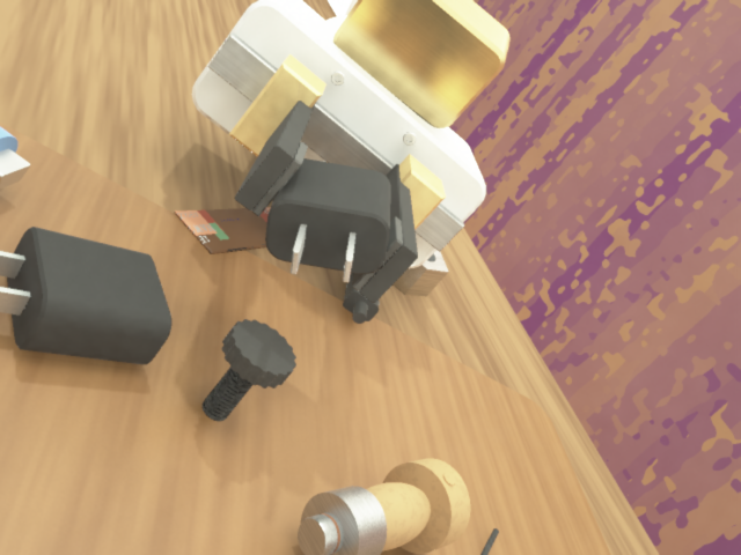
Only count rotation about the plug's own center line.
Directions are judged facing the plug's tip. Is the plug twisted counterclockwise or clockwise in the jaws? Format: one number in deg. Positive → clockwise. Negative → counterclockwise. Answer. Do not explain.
-30
